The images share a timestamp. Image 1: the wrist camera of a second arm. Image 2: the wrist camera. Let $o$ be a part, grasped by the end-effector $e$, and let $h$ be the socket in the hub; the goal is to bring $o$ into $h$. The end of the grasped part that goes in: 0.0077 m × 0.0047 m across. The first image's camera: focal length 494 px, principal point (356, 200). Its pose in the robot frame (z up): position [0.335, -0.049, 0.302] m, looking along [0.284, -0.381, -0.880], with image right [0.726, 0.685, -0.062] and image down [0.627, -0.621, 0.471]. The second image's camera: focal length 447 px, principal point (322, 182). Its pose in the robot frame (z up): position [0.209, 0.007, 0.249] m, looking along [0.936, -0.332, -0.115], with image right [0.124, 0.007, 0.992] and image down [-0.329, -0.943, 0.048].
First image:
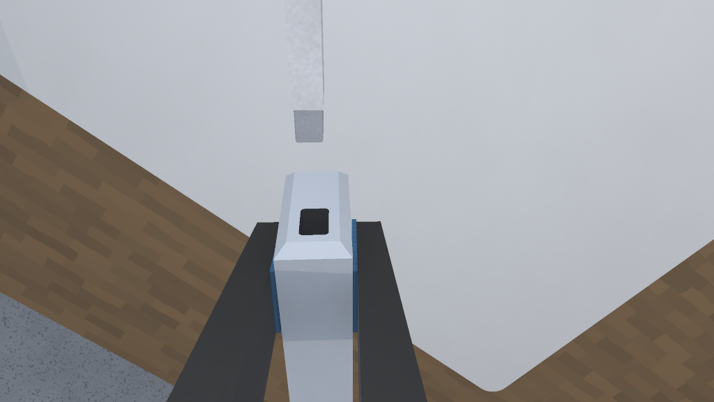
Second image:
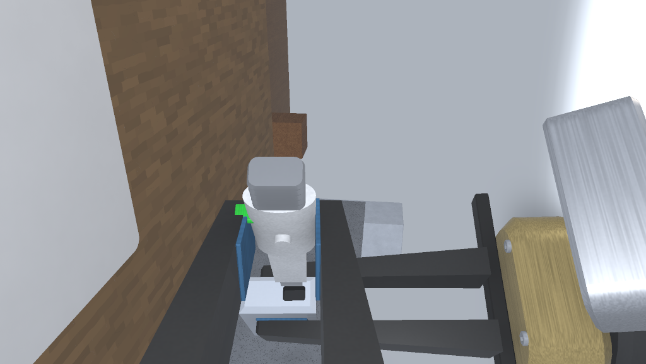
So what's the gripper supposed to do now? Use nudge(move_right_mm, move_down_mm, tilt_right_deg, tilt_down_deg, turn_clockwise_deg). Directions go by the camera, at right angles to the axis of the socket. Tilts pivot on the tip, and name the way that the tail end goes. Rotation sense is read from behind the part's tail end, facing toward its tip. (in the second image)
nudge(0.0, 0.1, 0, 0, 0)
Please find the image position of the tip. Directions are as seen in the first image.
(310, 132)
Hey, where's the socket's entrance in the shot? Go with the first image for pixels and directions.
(314, 221)
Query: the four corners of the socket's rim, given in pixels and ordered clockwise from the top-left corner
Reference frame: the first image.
(300, 208), (328, 208), (328, 234), (298, 235)
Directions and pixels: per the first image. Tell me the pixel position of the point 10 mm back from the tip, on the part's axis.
(307, 77)
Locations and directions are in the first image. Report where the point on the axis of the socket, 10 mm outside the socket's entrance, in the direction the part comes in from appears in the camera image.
(311, 177)
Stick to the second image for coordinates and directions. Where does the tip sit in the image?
(291, 280)
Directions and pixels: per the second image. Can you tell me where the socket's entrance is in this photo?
(294, 293)
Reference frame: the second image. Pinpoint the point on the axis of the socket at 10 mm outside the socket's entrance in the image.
(293, 286)
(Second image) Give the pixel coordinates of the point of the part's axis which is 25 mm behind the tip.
(288, 257)
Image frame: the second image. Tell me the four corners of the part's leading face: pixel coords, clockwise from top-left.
(281, 273), (302, 273), (302, 286), (280, 286)
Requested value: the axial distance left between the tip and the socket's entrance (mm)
19.1
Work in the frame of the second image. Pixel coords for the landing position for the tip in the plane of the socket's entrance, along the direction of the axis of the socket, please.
(294, 293)
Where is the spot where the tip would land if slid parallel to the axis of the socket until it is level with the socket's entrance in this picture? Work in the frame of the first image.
(314, 221)
